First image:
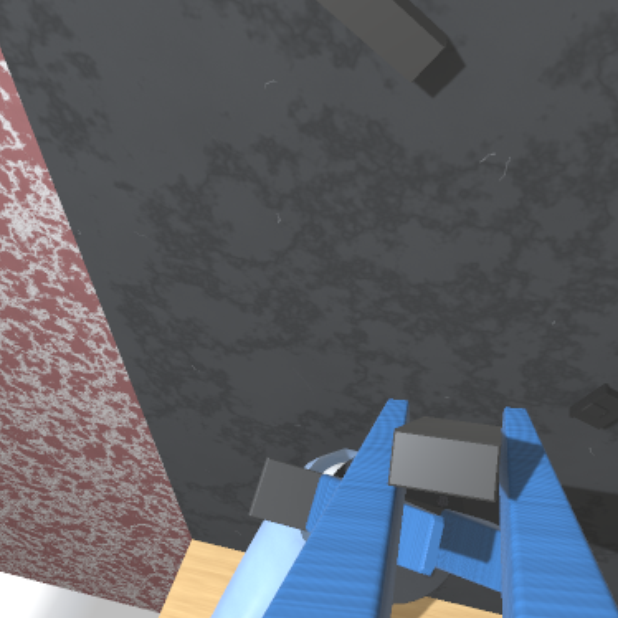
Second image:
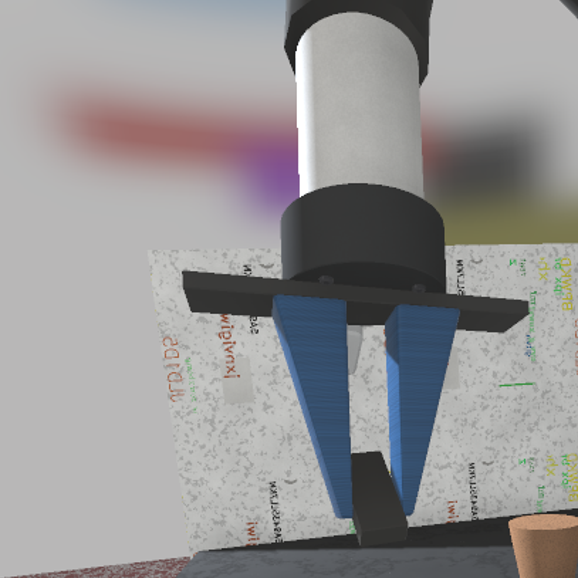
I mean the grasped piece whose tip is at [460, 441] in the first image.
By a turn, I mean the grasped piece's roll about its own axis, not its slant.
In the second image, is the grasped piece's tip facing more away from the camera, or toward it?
Toward
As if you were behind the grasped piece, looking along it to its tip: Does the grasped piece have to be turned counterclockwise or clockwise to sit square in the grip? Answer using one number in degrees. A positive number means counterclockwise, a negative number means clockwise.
3
